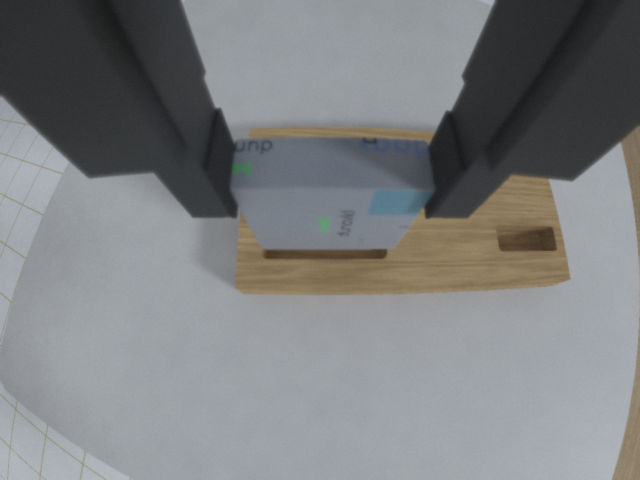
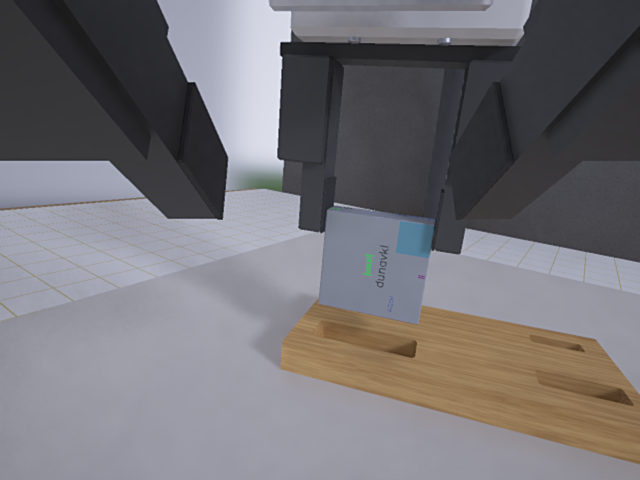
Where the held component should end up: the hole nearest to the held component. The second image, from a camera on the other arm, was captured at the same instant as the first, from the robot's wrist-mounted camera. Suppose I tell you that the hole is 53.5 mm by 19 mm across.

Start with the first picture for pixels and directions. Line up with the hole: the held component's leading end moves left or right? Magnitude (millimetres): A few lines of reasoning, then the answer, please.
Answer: Bottom at (327, 230), hole at (324, 237)
Gap along the axis ≈ 18.5 mm
Pushed straight in, it lands at (326, 245)
Its miss has a component of 2.5 px right
Scale that way ≈ 2.35 px/mm
Offset = 2.5 / 2.35 = 1.1 mm
Answer: Left, 1.1 mm

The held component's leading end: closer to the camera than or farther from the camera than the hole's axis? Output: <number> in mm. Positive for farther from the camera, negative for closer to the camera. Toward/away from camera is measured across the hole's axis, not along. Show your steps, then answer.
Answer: The first picture: bottom at (327, 230), hole at (324, 237)
The second picture: bottom at (369, 308), hole at (364, 337)
Let g be the gap along the axis, d the offset away from the first picture's camera, and s the offset to the right in the first picture
s ≈ 1.1 mm
In the first picture it looks 2.9 mm out along the axis: 0.32 g + 0.95 d - 0.01 s = 2.9
In the second picture it looks 14.6 mm out along the axis: 0.88 g + 0.47 d - 0.1 s = 14.6
Solving: g = 18.4 mm, d = -3.1 mm
Answer: -3.1

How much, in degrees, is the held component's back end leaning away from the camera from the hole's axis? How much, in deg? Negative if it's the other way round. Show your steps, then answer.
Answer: If it were straight, the held component would be seen about 20° from end-on
It's seen about 20° from end-on
Its back end leans 20 - 20 = 0°
Answer: 0
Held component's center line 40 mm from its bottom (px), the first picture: (332, 177)
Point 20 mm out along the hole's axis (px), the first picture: (325, 220)
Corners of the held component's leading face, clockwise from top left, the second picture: (326, 293), (420, 312), (418, 325), (317, 304)
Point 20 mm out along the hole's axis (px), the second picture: (369, 302)
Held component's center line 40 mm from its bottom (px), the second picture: (379, 231)
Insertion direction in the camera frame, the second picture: [-0.09, 0.96, 0.27]
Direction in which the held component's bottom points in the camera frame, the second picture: [-0.09, 0.96, 0.27]
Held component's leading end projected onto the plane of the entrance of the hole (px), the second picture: (364, 340)
